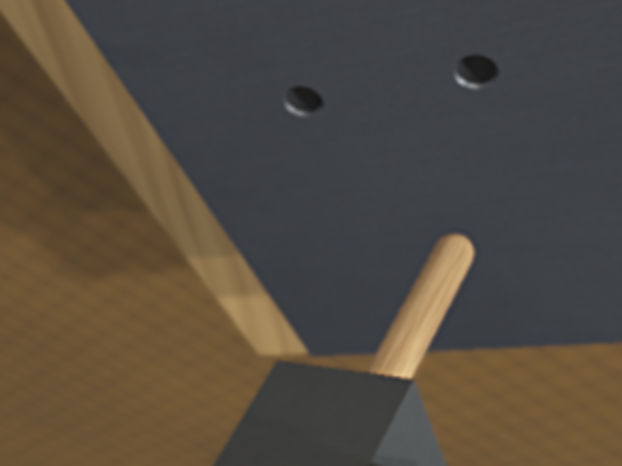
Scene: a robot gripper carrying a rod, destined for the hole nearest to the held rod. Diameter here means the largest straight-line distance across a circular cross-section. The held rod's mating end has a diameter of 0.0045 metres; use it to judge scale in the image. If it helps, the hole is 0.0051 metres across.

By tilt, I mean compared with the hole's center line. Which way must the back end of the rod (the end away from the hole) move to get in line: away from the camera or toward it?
Away from the camera

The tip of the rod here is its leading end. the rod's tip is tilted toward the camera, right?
no

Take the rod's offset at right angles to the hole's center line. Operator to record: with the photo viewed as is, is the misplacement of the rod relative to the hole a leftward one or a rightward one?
Rightward

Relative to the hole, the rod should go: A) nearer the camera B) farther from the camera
B

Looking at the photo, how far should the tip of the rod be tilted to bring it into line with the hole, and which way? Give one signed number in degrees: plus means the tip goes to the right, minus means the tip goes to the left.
-14°

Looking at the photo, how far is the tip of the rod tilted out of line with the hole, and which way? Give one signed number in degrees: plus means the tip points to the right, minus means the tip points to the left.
14°

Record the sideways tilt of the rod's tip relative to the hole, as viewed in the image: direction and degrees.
Right, 14°
